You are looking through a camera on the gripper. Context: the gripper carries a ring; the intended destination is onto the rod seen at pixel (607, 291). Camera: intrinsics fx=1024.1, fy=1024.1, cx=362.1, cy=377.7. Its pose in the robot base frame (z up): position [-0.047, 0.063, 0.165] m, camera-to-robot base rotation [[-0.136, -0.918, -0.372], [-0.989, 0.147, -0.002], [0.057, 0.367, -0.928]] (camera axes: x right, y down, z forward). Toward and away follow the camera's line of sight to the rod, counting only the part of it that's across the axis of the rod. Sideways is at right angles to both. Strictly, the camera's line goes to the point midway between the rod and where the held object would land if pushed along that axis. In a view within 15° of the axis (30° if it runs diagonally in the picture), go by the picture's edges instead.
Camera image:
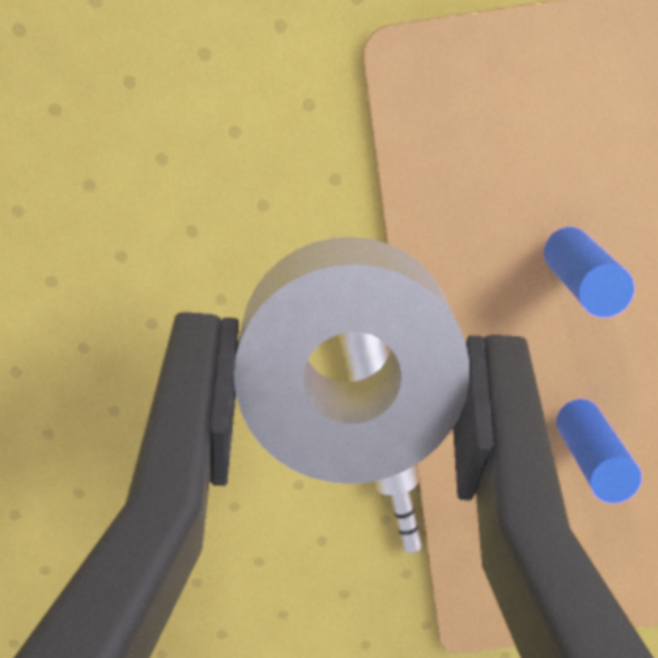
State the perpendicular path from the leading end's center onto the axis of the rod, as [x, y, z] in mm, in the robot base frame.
[-9.1, -37.9, 0.0]
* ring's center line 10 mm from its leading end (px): [351, 372]
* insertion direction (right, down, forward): [-0.06, -0.37, 0.93]
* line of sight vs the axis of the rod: 23.5°

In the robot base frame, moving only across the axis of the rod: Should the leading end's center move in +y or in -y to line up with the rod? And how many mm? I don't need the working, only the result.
37.9 mm -y
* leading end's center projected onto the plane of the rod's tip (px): [338, 269]
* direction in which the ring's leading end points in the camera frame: [-0.06, -0.37, 0.93]
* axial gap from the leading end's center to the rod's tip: 30.0 mm

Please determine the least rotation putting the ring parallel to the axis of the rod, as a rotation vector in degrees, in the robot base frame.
[0, 0, 0]
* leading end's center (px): [347, 340]
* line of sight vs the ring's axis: 19.6°
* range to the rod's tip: 15.2 cm
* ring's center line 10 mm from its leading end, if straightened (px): [351, 372]

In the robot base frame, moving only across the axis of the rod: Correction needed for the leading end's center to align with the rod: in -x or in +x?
-x

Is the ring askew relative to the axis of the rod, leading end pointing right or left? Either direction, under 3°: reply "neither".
neither

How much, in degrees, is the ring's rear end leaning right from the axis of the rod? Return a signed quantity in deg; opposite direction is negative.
0.0
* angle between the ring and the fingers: 30.9°

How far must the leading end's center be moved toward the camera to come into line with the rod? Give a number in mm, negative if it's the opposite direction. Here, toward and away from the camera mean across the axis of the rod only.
-22.9
